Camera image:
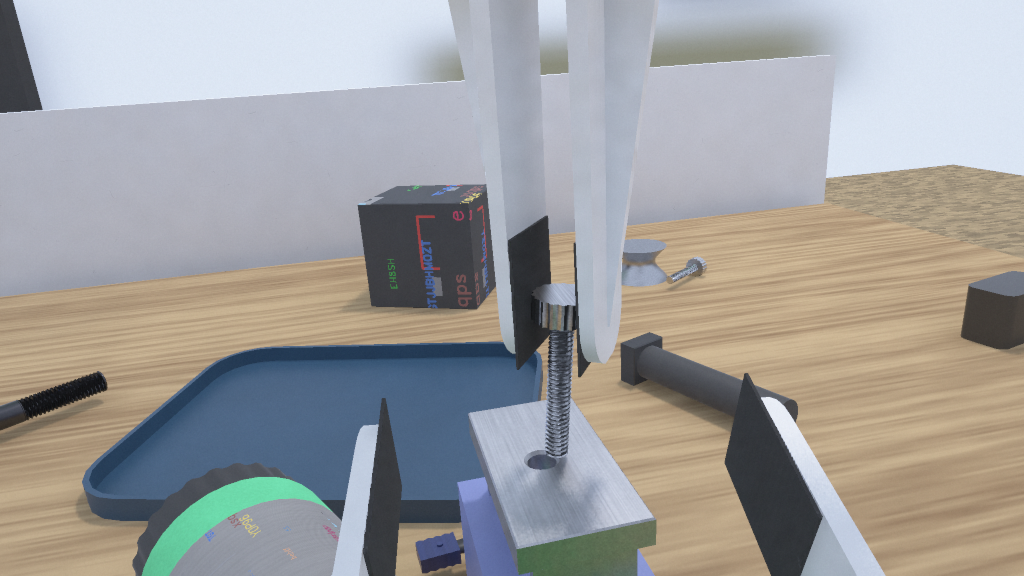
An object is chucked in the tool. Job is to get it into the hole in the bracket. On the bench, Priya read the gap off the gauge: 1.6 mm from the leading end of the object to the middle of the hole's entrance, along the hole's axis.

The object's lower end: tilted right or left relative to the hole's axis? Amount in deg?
left, 5 degrees
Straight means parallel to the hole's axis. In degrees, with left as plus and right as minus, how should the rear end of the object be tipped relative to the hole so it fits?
+5°
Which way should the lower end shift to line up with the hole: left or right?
left
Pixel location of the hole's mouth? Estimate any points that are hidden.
[541, 459]
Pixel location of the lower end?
[556, 452]
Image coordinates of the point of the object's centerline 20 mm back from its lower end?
[559, 380]
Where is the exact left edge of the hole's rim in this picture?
[527, 460]
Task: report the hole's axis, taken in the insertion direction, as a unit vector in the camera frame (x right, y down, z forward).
[0.06, 0.95, 0.32]
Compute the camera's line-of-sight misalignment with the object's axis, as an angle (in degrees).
56 degrees
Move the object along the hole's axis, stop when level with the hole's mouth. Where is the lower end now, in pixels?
[556, 457]
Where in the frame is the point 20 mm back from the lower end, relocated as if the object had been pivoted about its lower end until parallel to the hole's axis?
[552, 378]
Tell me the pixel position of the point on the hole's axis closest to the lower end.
[541, 453]
